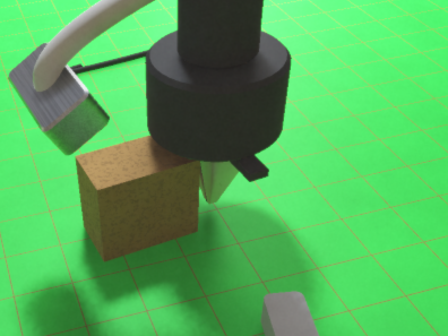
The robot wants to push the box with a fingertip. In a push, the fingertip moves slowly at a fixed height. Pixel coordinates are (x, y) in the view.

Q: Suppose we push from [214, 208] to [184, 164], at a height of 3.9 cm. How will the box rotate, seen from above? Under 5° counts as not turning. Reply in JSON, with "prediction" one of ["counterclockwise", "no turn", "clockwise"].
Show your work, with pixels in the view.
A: In the view, it goes mostly up.
The center of mass is at [138, 195]. Projected to the push's height, it's at [137, 182].
The push's line passes right of the center of mass.
Pushing up, right of the center of mass, turns it counterclockwise.
Answer: {"prediction": "counterclockwise"}
